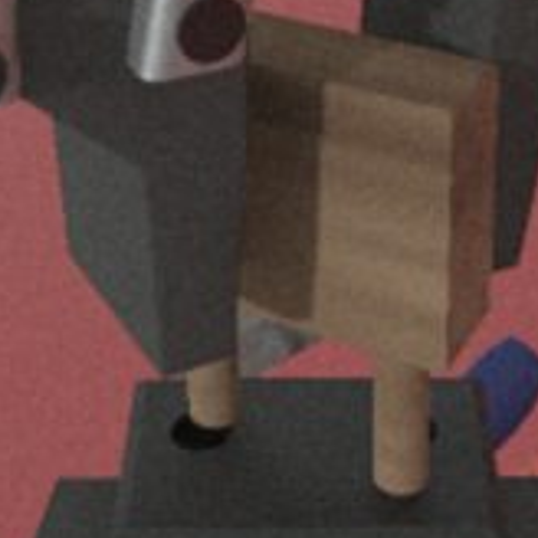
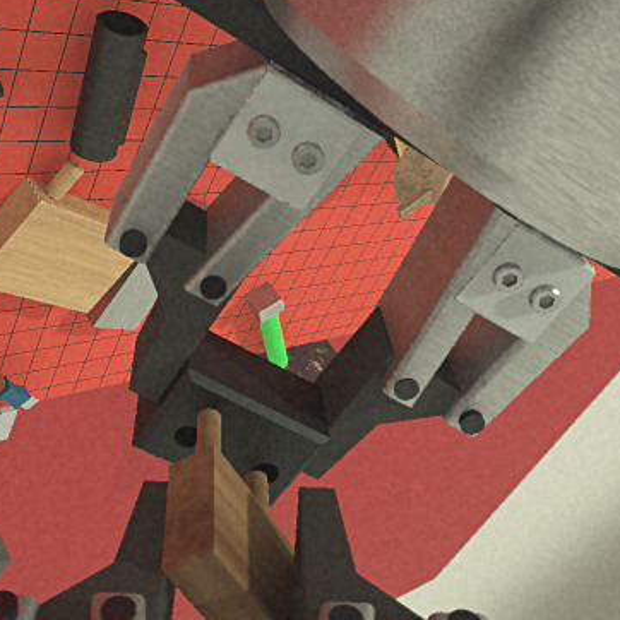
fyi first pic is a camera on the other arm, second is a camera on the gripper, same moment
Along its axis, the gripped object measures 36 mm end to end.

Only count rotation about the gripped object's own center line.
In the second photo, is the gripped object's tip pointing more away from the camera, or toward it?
Away

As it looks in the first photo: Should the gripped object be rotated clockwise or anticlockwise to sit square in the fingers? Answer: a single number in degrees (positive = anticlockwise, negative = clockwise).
-31

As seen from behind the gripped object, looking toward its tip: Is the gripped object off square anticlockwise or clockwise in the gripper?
Anticlockwise

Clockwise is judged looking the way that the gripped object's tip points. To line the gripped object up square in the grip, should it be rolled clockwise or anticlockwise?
Clockwise

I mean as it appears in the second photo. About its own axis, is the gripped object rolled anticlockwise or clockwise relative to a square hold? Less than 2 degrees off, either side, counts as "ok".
Anticlockwise

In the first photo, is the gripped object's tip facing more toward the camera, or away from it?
Away
